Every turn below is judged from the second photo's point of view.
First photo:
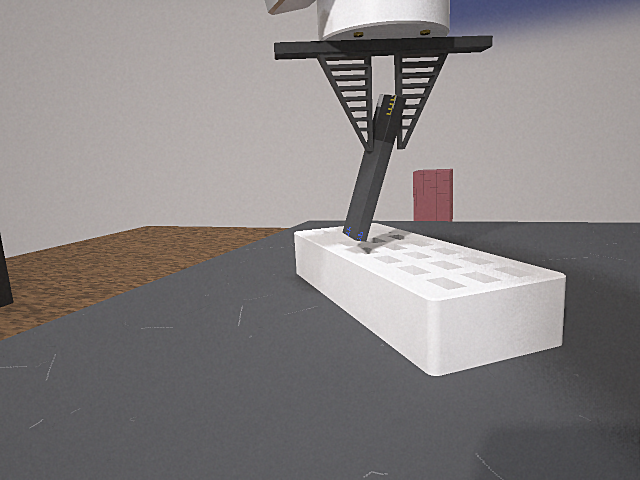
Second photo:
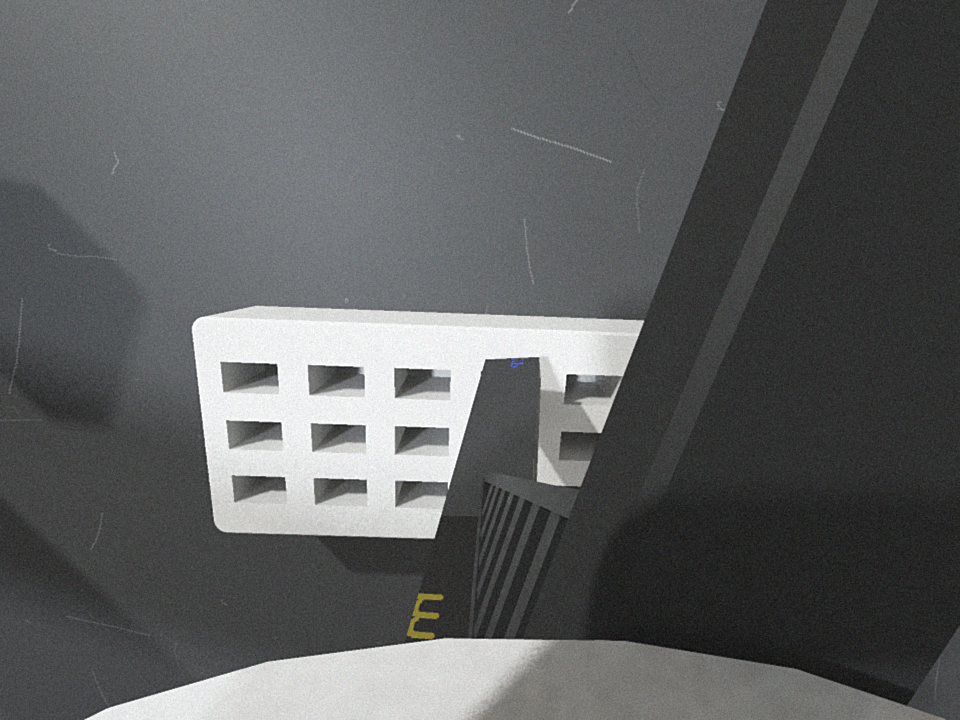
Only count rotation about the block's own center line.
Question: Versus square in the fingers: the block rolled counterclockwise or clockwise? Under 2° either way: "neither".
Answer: counterclockwise
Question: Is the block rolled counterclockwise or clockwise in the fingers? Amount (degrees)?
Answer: counterclockwise, 22°
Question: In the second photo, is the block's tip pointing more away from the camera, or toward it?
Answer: away
